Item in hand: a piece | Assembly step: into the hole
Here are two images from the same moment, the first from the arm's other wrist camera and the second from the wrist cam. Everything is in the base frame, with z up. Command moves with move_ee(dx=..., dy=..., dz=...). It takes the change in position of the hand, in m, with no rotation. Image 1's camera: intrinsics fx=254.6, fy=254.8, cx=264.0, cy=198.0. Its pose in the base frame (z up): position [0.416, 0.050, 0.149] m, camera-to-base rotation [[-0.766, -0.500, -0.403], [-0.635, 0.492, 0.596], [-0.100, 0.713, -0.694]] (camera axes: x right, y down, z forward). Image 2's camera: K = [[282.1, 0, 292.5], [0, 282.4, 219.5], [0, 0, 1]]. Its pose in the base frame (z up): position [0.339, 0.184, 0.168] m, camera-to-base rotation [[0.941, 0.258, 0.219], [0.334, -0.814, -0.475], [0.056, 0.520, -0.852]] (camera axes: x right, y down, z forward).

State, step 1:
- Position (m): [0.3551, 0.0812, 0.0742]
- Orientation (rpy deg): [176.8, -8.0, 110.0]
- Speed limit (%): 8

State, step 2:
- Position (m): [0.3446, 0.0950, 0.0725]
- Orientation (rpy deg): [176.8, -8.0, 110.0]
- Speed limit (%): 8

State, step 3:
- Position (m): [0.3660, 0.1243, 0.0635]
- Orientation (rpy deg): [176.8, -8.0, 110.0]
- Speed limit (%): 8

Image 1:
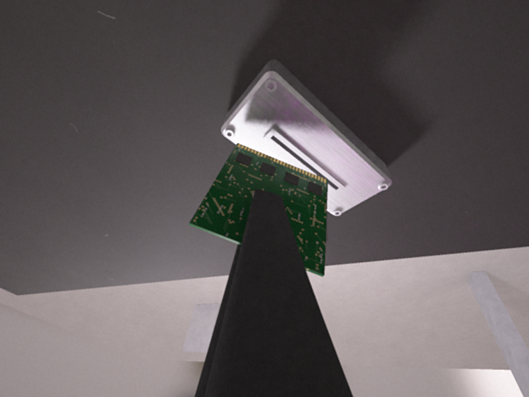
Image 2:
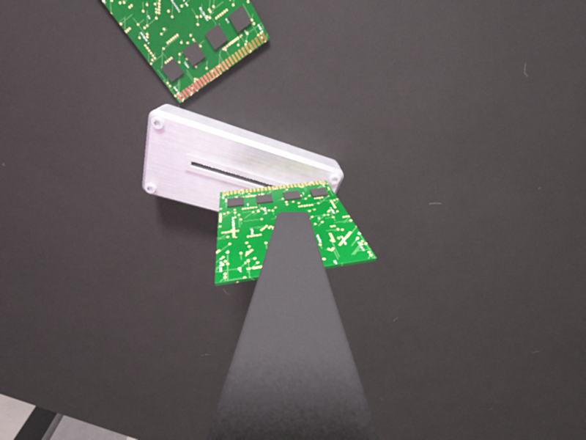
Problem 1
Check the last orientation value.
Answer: [176.8, -8.0, 110.0]

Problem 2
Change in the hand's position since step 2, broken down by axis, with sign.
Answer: [0.0214, 0.0293, -0.0090]

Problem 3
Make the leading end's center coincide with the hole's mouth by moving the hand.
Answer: move_ee(dx=-0.0162, dy=-0.0042, dz=-0.0081)
